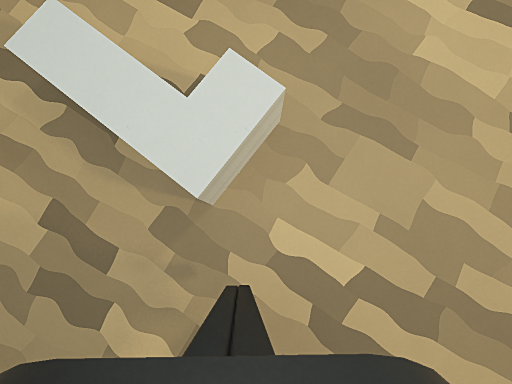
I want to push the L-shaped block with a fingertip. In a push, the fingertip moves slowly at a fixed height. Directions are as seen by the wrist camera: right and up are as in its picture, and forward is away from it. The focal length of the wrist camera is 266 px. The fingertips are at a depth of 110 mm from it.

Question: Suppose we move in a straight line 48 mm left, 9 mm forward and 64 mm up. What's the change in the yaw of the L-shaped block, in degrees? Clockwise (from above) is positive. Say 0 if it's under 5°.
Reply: 0
